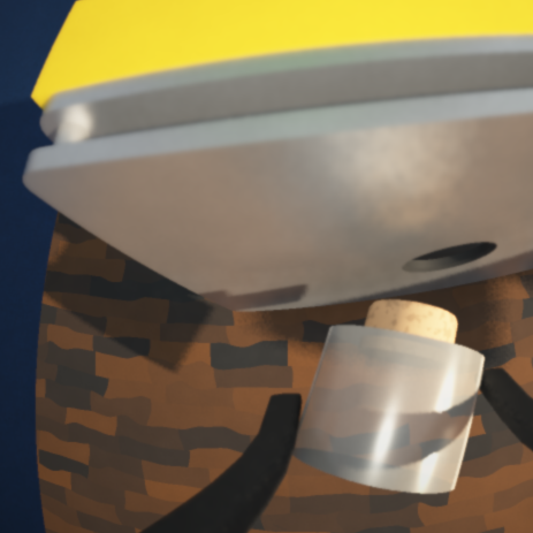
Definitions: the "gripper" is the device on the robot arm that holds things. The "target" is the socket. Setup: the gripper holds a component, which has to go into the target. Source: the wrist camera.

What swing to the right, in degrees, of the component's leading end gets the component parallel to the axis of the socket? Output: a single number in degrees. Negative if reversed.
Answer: -20

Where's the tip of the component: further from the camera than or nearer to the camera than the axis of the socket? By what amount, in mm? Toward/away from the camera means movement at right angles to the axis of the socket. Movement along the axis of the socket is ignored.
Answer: Further, 1 mm

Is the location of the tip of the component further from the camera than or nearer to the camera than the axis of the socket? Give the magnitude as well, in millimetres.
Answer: Further, 1 mm

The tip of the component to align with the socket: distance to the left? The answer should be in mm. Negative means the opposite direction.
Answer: -12

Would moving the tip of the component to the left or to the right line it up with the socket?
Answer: Right

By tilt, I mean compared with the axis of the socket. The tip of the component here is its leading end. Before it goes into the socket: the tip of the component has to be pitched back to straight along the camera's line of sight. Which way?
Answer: Toward the lens

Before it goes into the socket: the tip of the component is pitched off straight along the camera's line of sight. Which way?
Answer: Away from the lens
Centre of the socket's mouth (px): x=449, y=258
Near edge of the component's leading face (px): x=412, y=301
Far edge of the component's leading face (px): x=415, y=323
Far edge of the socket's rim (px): x=449, y=267
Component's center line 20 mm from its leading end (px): x=395, y=388
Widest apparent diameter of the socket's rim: 90 px
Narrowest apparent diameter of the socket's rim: 19 px
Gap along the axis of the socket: 12 mm
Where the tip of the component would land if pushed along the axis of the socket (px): x=406, y=269
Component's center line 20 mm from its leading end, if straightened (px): x=425, y=388
